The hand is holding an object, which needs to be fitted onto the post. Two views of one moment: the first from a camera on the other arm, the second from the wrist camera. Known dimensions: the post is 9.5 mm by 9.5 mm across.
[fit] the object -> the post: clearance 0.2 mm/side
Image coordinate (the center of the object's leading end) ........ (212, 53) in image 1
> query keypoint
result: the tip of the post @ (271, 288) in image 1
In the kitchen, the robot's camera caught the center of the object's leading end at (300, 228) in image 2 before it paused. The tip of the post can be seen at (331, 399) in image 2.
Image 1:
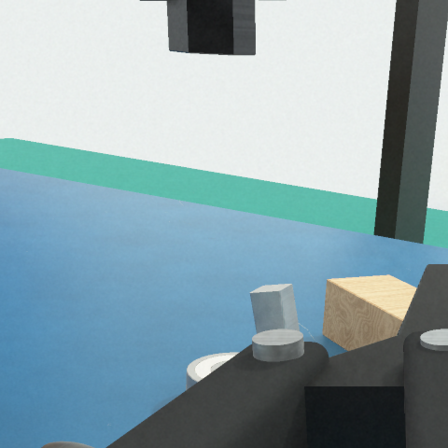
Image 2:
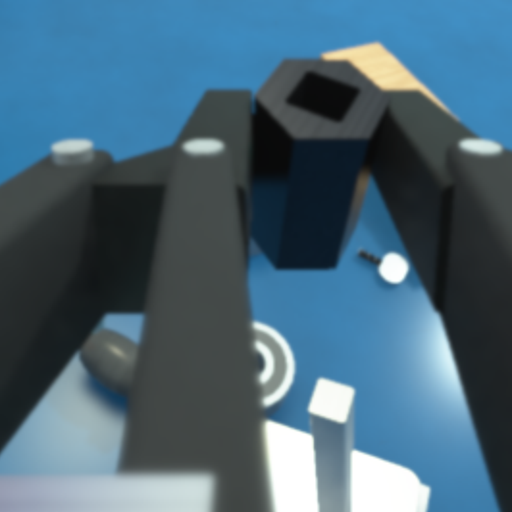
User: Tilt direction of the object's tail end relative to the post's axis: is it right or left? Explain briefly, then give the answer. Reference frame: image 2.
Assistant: Leading end at (300, 228)
30 mm back along its center line: (319, 117)
If it were straight, that would be at (292, 105)
The difference has a component of 26.9 px right
At about 5.96 px/mm, that's 26.9 / 5.96 = 4.5 mm
Its tail end leans asin(4.5 / 30) = 9° that way, so its leading end points left
=> right
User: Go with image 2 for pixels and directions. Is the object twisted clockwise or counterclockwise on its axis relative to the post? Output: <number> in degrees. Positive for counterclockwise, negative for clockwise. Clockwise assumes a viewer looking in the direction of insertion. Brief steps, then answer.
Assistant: Across its leading end, its midline runs from (256, 209) to (346, 248)
Matched to the post, that would run from (254, 212) to (347, 245)
So it's rolled about 5° clockwise
=> -5
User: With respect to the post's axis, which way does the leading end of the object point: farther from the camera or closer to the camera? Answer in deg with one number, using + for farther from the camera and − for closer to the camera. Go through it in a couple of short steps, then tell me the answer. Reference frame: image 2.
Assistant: Leading end at (300, 228)
30 mm back along its center line: (319, 117)
If it were straight, that would be at (292, 105)
The difference has a component of 11.5 px closer to the camera
At about 3.48 px/mm, that's 11.5 / 3.48 = 3.3 mm
Its tail end leans asin(3.3 / 30) = 6° that way, so its leading end points farther from the camera
=> 6
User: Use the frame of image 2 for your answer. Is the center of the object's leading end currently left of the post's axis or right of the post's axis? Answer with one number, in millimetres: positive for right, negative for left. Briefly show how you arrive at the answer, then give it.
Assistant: Leading end at (300, 228), post at (331, 399)
Gap along the axis ≈ 66.1 mm
Pushed straight on, it lands at (312, 409)
Its miss has a component of 19.5 px left
Scale that way ≈ 3.89 px/mm
Offset = 19.5 / 3.89 = 5.0 mm
=> -5.0
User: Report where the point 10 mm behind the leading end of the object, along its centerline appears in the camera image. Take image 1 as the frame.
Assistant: (211, 14)
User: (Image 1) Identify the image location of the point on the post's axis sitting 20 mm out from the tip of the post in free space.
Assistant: (260, 219)
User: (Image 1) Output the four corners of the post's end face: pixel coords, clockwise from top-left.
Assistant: (248, 293), (263, 285), (293, 283), (279, 290)
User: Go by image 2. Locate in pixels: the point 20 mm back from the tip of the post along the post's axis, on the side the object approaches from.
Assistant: (330, 354)
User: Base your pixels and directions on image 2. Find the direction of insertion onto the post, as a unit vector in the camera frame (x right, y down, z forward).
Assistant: [0.08, 0.82, 0.57]
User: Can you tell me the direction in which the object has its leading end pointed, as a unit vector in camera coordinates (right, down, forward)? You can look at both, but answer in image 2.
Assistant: [-0.07, 0.75, 0.66]
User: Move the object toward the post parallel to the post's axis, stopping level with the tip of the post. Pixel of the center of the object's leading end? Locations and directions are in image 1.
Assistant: (252, 292)
